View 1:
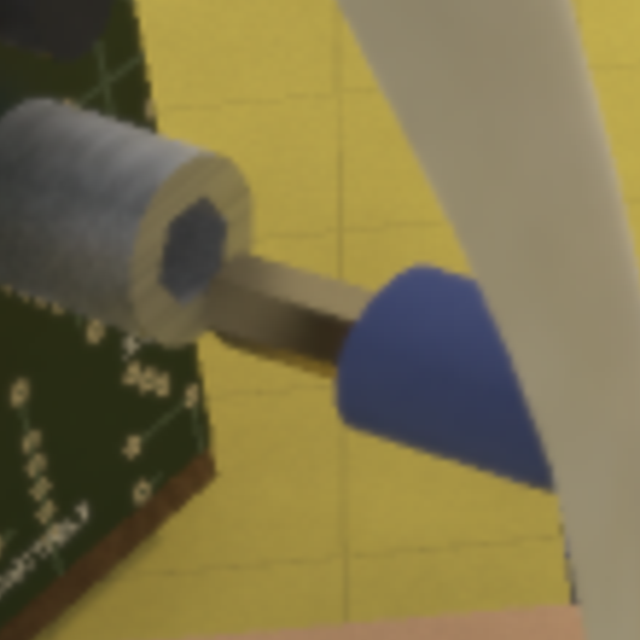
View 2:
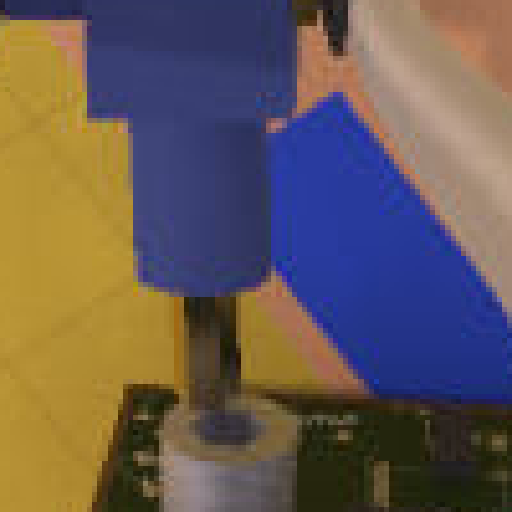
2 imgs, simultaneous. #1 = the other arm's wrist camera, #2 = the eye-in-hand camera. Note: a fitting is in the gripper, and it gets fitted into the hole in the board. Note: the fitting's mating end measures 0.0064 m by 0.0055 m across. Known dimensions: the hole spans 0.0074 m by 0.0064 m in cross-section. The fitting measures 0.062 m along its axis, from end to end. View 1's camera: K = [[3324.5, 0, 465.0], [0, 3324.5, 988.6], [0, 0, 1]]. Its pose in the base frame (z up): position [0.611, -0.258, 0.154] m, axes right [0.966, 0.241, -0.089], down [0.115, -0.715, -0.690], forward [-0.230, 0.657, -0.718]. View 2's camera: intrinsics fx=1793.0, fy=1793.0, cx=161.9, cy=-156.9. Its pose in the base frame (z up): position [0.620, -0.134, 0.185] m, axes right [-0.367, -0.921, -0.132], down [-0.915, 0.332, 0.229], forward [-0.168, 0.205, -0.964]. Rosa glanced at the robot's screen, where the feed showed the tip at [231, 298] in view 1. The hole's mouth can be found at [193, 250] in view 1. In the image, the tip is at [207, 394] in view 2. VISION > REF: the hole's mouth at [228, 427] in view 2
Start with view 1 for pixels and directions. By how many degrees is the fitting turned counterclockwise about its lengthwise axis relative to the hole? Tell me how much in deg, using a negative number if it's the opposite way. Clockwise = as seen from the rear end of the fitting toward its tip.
2
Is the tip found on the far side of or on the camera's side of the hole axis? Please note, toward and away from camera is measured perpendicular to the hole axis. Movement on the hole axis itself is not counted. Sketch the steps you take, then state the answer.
View 1: tip at [231, 298], hole at [193, 250]
View 2: tip at [207, 394], hole at [228, 427]
Let g be the gap along the axis, d the offset away from view 1's camera, and s the offset downward in view 1
s ≈ 2.1 mm
In view 1 it looks 3.3 mm out along the axis: 0.81 g + 0.58 d = 3.3
In view 2 it looks -2.0 mm across the axis (right is positive): -0.67 d + 0.74 s = -2.0
Solving: g = 0.3 mm, d = 5.3 mm
Answer: far side
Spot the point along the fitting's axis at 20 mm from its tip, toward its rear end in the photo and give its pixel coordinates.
[482, 375]
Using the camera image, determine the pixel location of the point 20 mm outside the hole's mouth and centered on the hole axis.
[444, 336]
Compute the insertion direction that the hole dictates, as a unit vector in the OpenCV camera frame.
[-0.81, -0.37, 0.45]
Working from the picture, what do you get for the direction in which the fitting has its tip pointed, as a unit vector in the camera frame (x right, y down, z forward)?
[-0.83, -0.34, 0.45]
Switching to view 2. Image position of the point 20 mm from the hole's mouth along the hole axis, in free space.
[228, 230]
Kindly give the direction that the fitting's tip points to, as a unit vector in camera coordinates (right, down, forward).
[0.04, 0.97, 0.24]
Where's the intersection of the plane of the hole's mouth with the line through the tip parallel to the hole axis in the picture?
[207, 396]
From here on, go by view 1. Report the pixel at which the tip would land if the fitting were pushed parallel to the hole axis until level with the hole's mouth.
[228, 297]
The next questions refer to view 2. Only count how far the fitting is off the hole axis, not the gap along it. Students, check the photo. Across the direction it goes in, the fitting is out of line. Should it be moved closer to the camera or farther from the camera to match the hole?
Closer
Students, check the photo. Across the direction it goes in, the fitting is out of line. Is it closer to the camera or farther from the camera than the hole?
Farther
